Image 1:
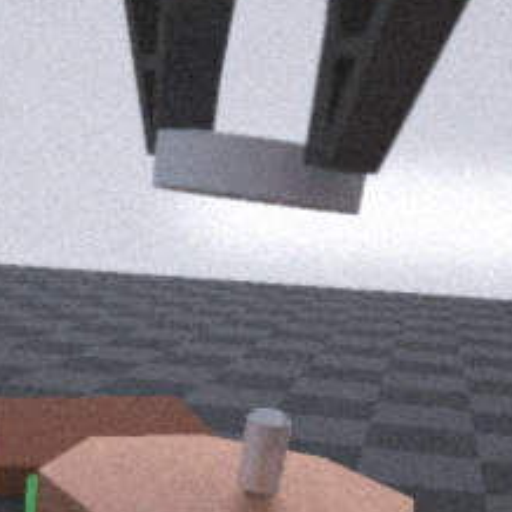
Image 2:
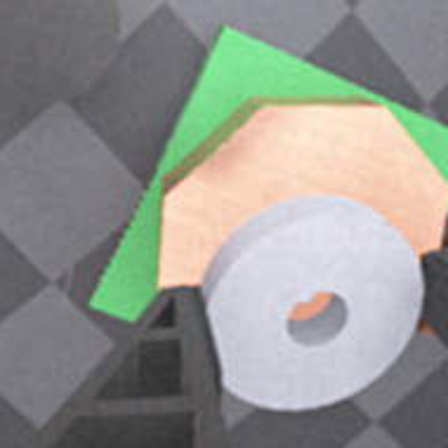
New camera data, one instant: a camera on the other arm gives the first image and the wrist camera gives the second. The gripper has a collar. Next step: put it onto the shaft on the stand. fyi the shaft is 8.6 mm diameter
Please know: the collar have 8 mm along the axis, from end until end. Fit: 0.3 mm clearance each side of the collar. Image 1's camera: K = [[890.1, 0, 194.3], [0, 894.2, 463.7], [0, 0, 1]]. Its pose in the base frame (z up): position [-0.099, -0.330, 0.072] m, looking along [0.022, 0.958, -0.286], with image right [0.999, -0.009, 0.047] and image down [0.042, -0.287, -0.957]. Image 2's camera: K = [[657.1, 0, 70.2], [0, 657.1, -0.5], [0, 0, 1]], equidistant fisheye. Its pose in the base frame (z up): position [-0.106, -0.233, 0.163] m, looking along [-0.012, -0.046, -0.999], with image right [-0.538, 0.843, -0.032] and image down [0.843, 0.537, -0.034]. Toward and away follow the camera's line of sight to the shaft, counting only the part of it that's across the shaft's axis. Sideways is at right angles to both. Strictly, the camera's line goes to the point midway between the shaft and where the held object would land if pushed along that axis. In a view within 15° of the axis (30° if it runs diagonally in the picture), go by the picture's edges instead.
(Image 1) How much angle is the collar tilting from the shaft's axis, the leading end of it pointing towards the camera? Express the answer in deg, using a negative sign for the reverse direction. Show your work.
If it were straight, the collar would be seen about 91° from end-on
It's seen about 91° from end-on
Its rear end leans 91 - 91 = 0°
=> 0
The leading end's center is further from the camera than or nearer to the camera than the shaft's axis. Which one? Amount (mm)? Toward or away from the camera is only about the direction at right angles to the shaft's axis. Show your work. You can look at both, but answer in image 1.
Image 1: leading end at [255, 201], shaft at [270, 411]
Image 2: leading end at [303, 293], shaft at [302, 291]
Let g be the gap along the axis, d the offset away from image 1's camera, and s the offset to the right in image 1
s ≈ -8.1 mm
In image 1 it looks 32.0 mm out along the axis: 0.98 g + 0.2 d = 32.0
In image 2 it looks 0.4 mm out along the axis: 0.54 g + 0.79 d + 0.3 s = 0.4
Solving: g = 37.1 mm, d = -21.8 mm
=> 21.8 mm nearer
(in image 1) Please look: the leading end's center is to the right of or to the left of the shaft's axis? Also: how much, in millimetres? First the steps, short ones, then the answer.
Leading end at [255, 201], shaft at [270, 411]
Gap along the axis ≈ 37.2 mm
Pushed straight on, it lands at [221, 430]
Its miss has a component of 45.0 px to the left
Scale that way ≈ 5.57 px/mm
Offset = 45.0 / 5.57 = 8.1 mm
=> 8.1 mm left
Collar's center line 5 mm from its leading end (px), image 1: [260, 167]
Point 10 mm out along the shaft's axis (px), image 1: [278, 359]
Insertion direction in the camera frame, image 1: [-0.13, 0.95, 0.27]
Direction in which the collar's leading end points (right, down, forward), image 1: [-0.13, 0.95, 0.27]
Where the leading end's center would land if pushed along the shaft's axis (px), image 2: [255, 209]
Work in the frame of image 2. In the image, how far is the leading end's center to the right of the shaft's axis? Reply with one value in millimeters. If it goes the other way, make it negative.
-0.1
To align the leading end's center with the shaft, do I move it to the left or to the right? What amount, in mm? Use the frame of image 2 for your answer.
0.1 mm right
